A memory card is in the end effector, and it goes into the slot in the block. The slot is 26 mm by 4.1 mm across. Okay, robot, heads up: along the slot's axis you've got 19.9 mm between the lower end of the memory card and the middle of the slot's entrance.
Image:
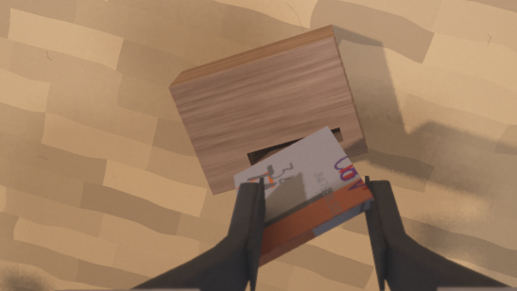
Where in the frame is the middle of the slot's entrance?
(294, 147)

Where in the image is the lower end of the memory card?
(282, 153)

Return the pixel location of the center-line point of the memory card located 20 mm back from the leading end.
(299, 198)

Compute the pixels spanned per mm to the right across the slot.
3.7

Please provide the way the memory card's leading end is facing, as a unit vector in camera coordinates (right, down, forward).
[-0.16, -0.34, 0.93]

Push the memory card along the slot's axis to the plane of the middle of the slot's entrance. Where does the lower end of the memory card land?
(286, 121)

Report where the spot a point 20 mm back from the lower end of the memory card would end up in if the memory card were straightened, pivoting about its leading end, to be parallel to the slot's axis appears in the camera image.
(277, 198)

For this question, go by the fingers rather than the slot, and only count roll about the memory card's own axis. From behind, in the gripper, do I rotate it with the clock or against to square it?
with

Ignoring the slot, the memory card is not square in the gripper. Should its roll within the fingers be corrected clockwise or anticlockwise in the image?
Clockwise

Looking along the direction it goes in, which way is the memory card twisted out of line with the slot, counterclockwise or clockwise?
It's twisted 9° counterclockwise out of line.

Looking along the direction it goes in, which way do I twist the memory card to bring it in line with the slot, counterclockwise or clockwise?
Twist it 9° clockwise.

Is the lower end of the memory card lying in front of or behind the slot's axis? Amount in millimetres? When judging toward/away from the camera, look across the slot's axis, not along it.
7 mm in front

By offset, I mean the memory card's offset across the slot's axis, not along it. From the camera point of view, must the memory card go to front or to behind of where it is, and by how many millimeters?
To behind, 7 mm

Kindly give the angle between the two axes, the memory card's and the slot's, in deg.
12
